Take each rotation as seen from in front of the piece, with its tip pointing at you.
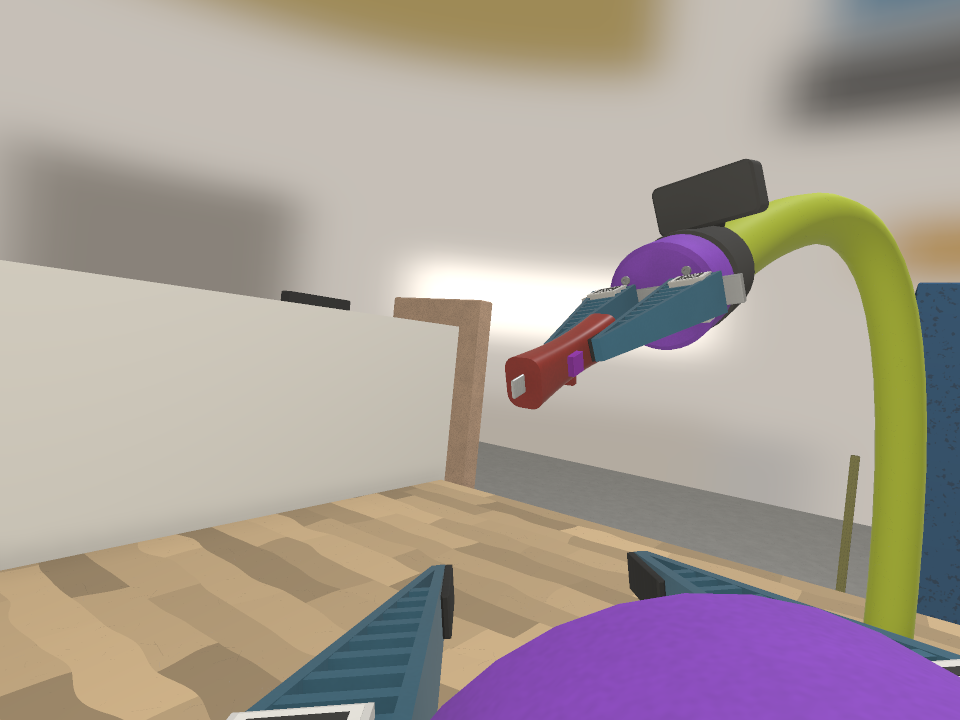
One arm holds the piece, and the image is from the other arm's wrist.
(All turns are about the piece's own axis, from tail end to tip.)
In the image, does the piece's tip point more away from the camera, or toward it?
Toward
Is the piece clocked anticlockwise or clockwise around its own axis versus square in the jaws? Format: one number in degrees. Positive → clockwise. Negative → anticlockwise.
9.5
